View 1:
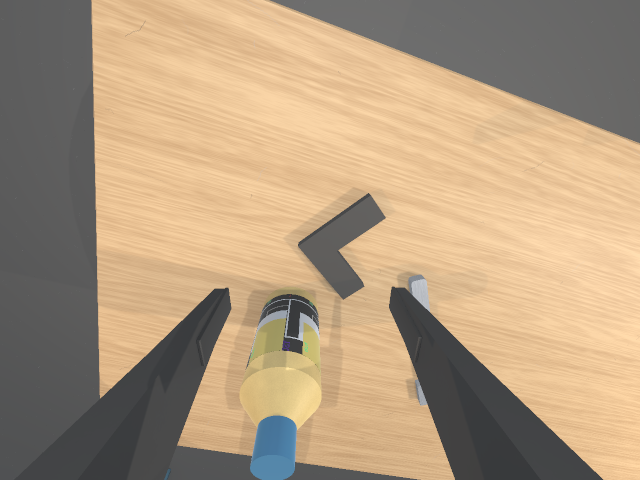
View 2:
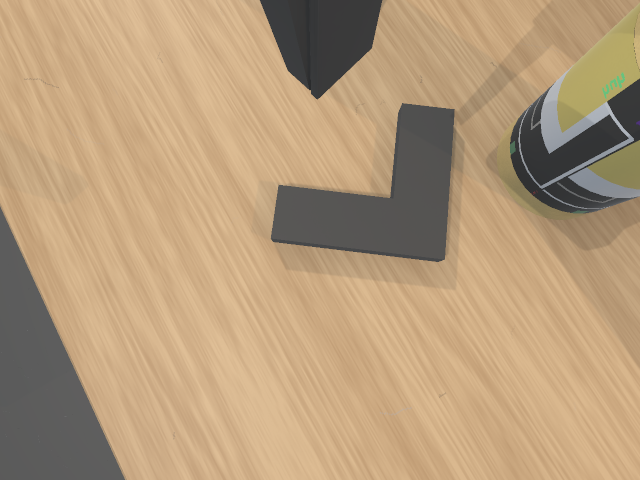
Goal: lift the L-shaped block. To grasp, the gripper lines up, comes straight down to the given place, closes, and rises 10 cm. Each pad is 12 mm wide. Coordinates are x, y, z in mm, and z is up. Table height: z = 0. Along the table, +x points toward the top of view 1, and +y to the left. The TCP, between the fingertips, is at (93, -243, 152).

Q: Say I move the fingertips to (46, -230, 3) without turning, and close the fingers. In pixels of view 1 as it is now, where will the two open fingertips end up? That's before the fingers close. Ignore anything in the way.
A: (264, 253) and (334, 253)

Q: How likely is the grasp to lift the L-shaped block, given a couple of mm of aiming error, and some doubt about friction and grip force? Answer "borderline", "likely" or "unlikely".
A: unlikely

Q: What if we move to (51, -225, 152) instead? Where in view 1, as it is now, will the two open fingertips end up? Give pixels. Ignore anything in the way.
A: (206, 365) and (349, 363)

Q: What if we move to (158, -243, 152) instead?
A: (207, 151) and (407, 154)
